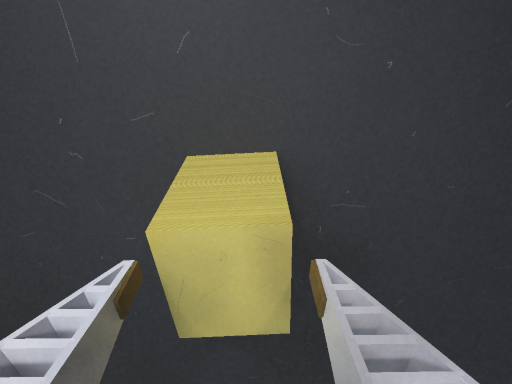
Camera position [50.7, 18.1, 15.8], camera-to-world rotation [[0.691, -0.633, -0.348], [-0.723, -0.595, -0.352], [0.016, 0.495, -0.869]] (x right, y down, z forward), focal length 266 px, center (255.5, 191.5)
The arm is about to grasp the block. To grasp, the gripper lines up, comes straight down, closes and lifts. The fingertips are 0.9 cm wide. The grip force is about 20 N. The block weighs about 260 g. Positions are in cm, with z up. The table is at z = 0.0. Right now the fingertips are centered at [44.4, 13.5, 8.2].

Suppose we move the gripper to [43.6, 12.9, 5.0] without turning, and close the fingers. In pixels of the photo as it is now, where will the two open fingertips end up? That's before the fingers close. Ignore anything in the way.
[165, 236] and [294, 236]

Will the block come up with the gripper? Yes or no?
Yes
